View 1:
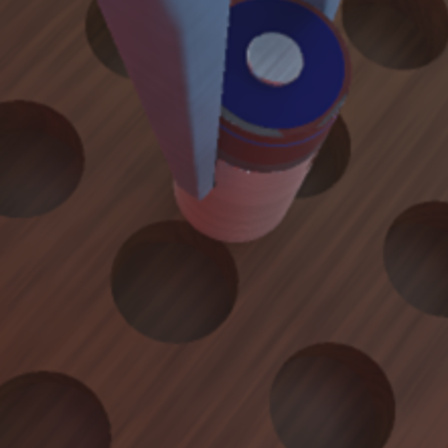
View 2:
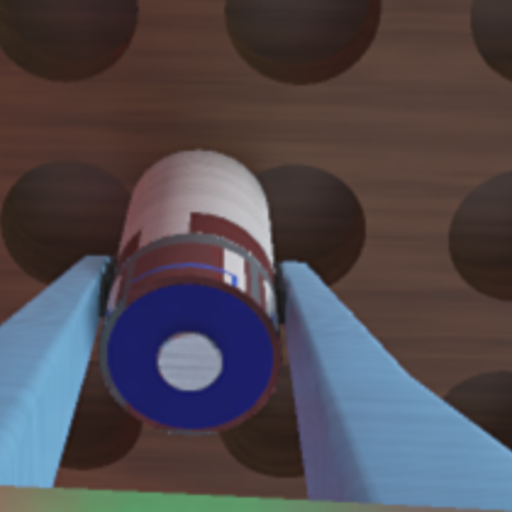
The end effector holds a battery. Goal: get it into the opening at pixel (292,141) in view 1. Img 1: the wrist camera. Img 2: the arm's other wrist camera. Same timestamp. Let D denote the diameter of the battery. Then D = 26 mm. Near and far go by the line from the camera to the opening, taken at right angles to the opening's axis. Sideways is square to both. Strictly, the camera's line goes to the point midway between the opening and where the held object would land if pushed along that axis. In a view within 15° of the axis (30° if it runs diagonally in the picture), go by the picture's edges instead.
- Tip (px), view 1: [232, 186]
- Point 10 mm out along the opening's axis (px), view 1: [301, 120]
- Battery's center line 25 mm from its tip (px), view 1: [250, 133]
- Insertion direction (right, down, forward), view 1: [-0.13, 0.23, 0.96]
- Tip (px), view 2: [198, 214]
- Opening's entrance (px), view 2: [293, 231]
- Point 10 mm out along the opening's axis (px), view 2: [296, 255]
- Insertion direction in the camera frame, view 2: [0.07, -0.33, 0.94]
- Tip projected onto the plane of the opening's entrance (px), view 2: [198, 212]
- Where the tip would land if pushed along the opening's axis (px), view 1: [231, 188]

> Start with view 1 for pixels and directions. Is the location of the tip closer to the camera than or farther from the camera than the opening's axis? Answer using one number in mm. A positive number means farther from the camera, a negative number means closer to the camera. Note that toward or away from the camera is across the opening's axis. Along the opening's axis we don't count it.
-16.0

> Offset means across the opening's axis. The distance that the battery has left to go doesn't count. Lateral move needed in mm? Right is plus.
8.7 mm

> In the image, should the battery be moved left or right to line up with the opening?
Right

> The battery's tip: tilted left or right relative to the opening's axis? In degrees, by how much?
0 deg

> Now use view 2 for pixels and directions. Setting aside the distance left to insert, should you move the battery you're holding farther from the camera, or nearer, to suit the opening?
Farther

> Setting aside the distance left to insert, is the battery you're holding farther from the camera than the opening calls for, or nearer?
Nearer
